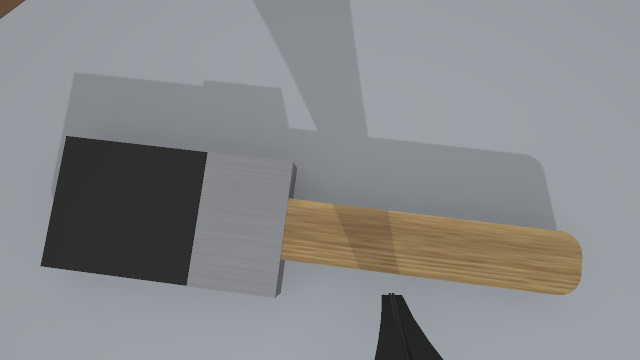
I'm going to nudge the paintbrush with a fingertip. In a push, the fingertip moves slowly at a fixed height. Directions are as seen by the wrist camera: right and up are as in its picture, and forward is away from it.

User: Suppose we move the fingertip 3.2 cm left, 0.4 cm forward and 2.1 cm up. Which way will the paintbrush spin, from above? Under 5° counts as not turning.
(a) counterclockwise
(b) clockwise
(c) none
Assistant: a

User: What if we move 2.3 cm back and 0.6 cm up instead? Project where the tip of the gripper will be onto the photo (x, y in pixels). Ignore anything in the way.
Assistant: (405, 306)

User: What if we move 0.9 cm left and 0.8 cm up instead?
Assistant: (361, 275)
